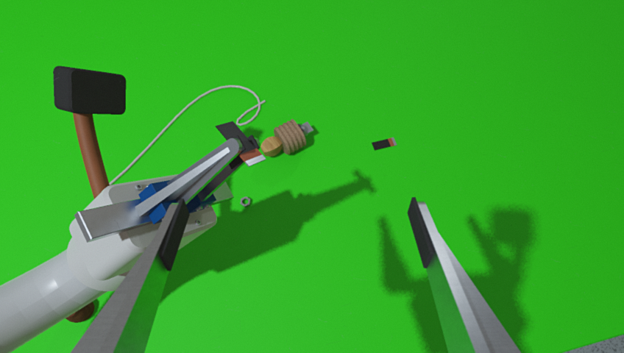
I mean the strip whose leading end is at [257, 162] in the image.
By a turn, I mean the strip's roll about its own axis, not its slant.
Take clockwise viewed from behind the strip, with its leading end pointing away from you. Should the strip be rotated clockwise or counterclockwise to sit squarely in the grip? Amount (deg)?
20° counterclockwise
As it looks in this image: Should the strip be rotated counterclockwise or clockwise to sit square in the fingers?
Clockwise
